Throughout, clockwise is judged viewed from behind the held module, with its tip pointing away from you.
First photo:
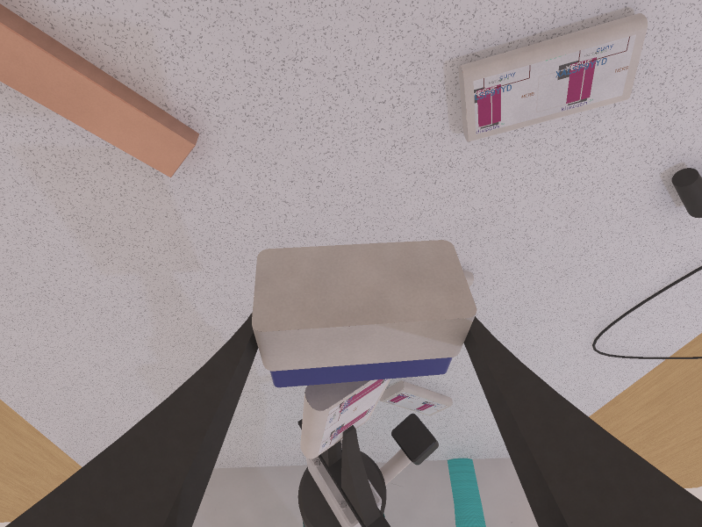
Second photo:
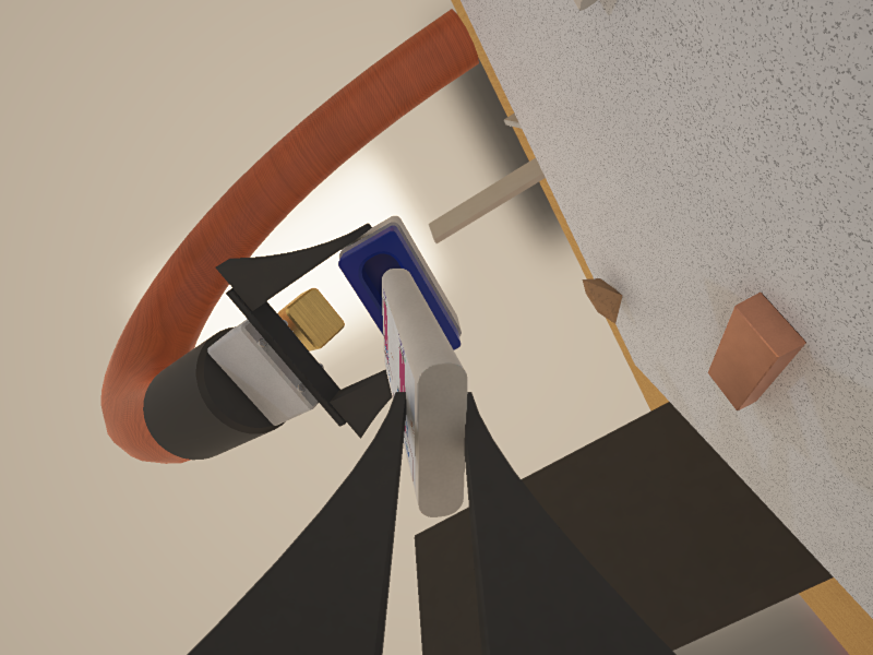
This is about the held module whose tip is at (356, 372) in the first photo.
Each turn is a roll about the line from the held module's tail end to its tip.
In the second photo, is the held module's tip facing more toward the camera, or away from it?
Away
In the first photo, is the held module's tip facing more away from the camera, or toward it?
Toward
